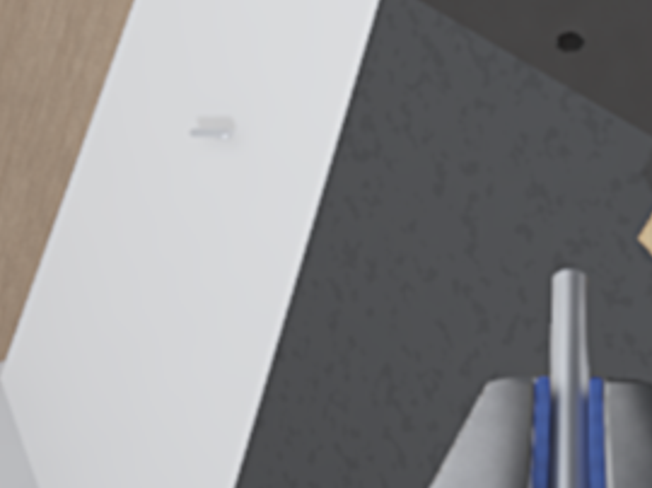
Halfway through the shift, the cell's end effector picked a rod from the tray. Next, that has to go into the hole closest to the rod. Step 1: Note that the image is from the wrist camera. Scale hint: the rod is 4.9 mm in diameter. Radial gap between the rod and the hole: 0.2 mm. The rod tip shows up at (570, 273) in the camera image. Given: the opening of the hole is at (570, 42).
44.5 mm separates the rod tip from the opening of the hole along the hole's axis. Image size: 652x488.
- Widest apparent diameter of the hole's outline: 28 px
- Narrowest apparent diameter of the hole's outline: 20 px
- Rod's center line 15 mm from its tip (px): (569, 381)
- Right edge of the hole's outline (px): (584, 43)
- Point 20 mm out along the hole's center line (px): (569, 128)
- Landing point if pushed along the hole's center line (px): (572, 51)
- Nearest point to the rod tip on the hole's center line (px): (567, 265)
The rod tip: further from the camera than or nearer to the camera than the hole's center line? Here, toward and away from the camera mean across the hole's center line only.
Further
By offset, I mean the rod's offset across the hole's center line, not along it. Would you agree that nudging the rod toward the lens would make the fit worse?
No
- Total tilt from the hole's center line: 0 deg
